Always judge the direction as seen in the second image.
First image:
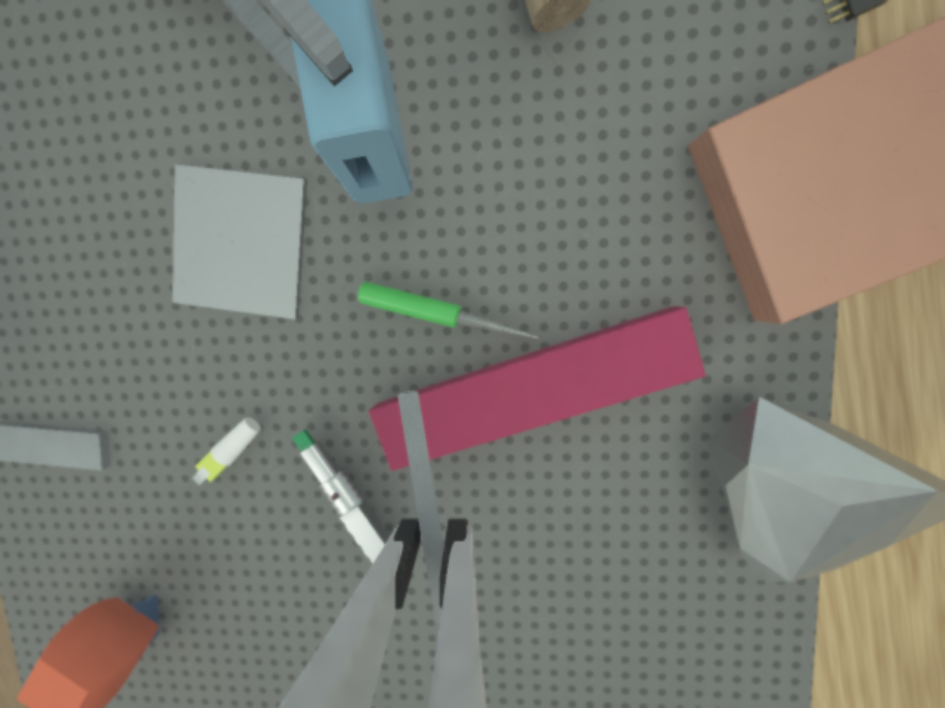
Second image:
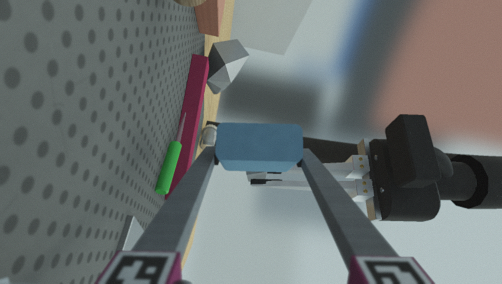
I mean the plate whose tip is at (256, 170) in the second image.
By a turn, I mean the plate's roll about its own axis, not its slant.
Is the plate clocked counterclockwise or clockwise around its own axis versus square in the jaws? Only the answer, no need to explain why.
counterclockwise
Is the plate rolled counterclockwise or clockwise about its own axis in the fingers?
counterclockwise
